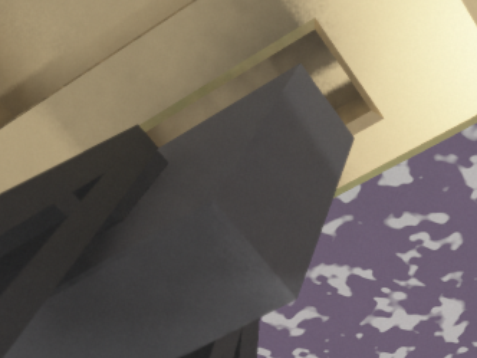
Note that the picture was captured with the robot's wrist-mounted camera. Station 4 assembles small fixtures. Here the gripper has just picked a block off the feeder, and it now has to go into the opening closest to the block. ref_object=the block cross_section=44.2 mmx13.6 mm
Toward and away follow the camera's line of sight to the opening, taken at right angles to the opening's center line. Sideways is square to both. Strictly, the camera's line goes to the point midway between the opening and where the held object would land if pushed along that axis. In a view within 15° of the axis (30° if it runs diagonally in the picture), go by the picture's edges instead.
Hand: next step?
It's lined up and straight, so slide it straight in.
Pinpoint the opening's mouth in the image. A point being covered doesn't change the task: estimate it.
(227, 141)
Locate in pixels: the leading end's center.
(212, 167)
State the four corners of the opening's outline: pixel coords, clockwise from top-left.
(92, 166), (312, 32), (369, 114), (154, 234)
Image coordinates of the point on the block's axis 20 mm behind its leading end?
(164, 236)
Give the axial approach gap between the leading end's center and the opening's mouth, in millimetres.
8.4
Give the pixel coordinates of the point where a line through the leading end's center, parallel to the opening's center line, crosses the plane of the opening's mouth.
(229, 143)
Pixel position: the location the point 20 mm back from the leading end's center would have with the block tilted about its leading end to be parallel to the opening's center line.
(161, 237)
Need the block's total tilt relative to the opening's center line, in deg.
1.0
